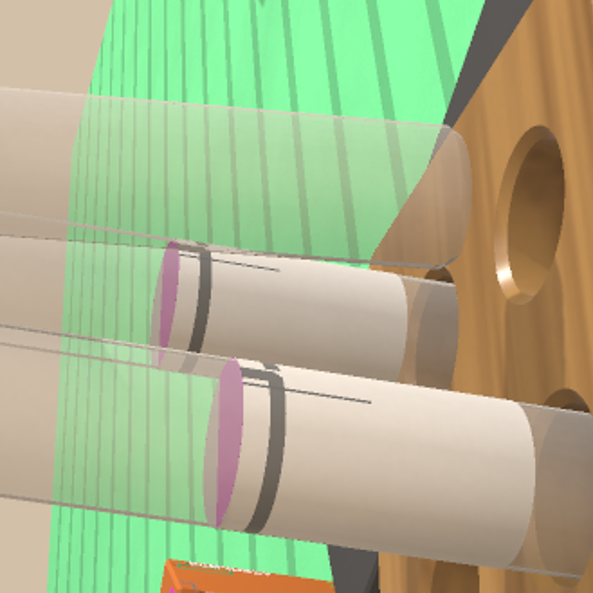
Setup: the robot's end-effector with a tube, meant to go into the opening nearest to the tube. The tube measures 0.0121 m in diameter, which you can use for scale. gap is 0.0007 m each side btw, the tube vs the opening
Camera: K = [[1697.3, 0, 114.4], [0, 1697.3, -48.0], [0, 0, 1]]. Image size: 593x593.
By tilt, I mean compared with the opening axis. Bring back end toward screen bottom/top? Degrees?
Toward screen top, 5°

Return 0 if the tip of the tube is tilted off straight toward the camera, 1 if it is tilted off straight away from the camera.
0

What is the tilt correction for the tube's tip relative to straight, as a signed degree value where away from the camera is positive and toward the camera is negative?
+2°

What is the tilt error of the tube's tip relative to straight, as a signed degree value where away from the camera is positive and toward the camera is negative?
-2°
